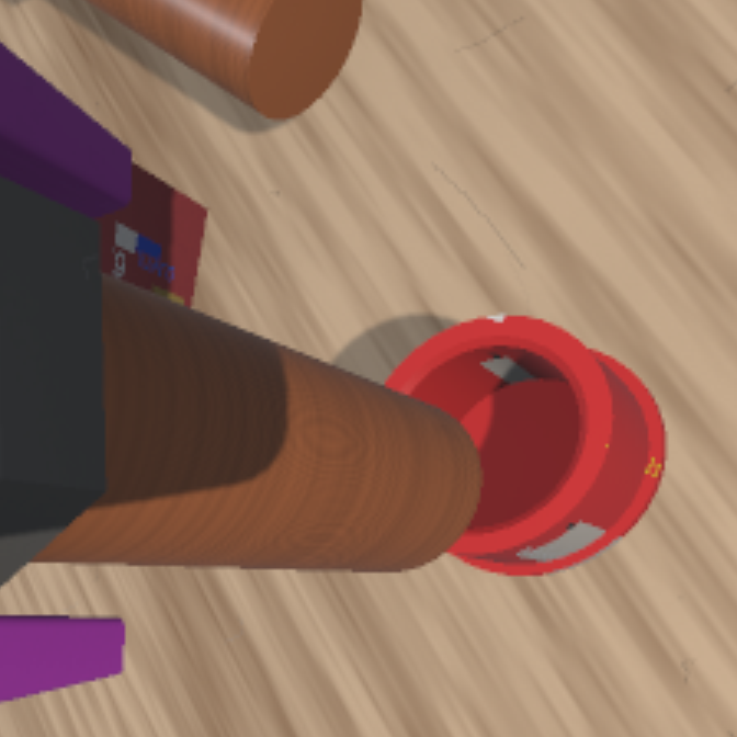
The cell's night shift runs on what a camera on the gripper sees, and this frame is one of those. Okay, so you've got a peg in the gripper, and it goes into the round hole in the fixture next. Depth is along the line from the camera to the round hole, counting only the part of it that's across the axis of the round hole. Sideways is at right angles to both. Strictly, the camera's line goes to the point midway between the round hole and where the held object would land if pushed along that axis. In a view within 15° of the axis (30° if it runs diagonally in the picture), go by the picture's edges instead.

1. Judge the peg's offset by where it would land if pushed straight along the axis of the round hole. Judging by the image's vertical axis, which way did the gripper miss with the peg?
Down

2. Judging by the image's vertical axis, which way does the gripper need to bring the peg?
Up

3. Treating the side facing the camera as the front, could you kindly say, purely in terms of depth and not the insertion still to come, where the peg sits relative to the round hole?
Behind it

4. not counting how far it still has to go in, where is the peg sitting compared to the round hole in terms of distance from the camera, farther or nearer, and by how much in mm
farther, 7.5 mm

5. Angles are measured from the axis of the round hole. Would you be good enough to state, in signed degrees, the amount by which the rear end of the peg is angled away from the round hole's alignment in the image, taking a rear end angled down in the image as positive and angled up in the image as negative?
+2°

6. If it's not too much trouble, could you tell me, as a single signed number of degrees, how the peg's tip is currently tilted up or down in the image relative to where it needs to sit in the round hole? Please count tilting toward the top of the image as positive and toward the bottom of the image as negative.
+2°
